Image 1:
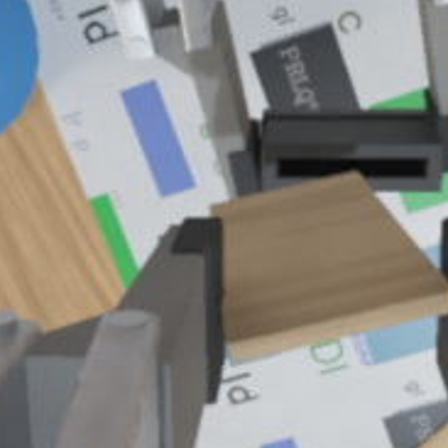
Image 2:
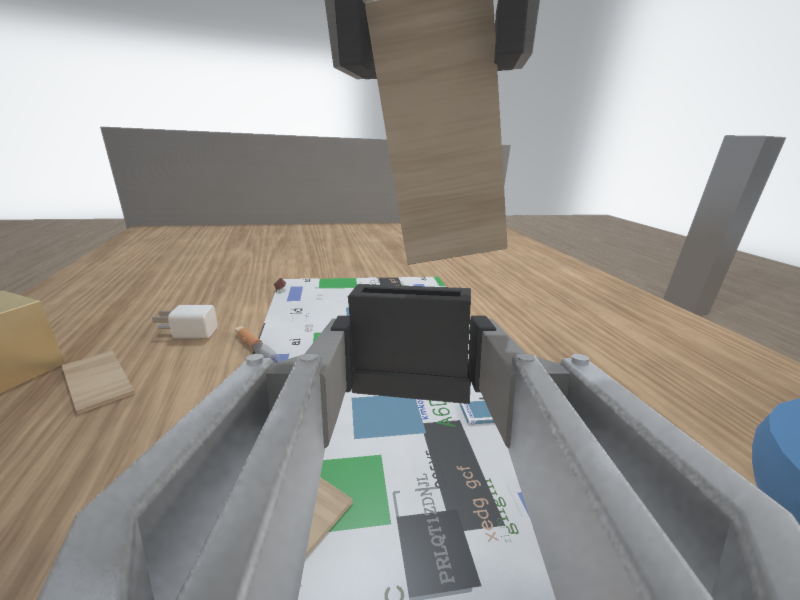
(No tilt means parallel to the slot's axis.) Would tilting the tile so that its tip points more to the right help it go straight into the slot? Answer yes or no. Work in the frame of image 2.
no

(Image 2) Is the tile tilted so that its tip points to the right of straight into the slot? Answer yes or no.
yes

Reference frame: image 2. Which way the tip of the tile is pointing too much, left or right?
It points too much to the right.

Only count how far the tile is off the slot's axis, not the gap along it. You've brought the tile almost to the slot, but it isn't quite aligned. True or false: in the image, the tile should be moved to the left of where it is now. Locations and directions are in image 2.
True

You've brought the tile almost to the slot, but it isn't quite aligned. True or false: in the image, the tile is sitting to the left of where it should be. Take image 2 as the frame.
False

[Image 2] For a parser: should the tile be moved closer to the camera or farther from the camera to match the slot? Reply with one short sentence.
It should be moved closer to the camera.
